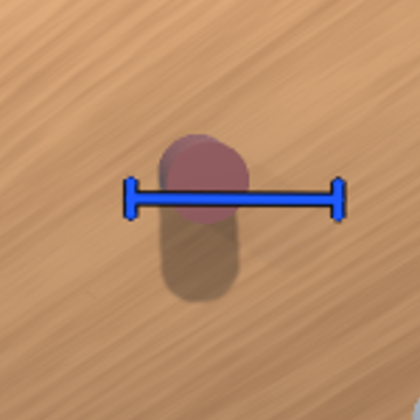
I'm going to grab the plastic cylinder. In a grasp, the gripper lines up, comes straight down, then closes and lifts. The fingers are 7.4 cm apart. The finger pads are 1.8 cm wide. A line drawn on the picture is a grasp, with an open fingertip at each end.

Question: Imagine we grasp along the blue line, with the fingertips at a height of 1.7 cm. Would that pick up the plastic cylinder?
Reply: Yes.
